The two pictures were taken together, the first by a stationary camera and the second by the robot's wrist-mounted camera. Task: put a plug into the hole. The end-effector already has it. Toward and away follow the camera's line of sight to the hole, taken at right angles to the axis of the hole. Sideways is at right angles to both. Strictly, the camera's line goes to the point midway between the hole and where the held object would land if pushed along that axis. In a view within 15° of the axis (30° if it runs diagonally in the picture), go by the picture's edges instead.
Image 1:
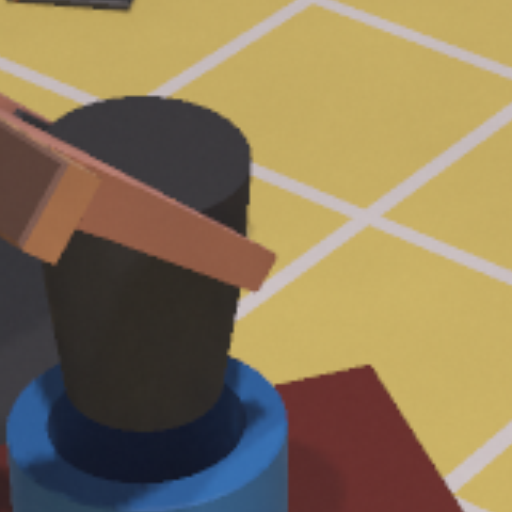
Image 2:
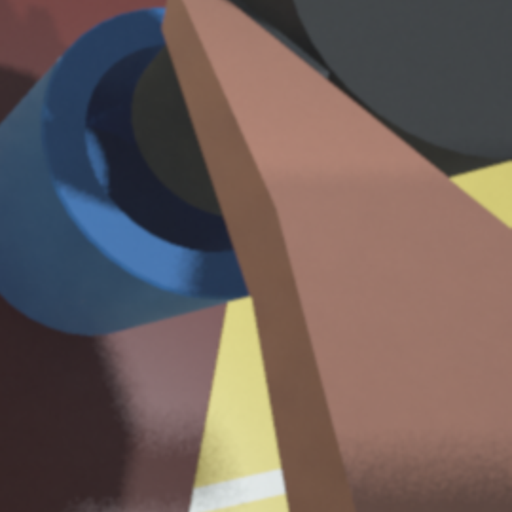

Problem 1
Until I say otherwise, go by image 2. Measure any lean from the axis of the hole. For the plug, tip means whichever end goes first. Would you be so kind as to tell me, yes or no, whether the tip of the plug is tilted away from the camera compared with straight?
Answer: No

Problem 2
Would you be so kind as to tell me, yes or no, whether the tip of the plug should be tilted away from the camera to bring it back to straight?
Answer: Yes
